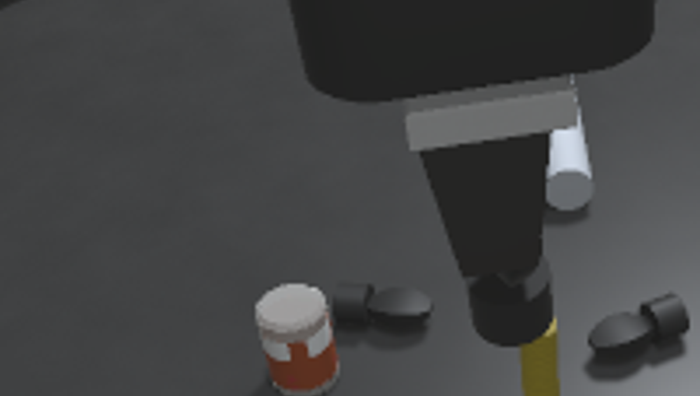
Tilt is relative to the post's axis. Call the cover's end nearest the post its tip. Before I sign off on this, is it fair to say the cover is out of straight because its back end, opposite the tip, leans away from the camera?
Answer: No
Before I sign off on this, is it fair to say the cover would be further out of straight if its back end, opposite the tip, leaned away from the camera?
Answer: No
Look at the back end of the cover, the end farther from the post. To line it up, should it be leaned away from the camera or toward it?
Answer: Away
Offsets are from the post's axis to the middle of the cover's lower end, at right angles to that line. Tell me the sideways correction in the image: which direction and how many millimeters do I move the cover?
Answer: Right, 5.0 mm
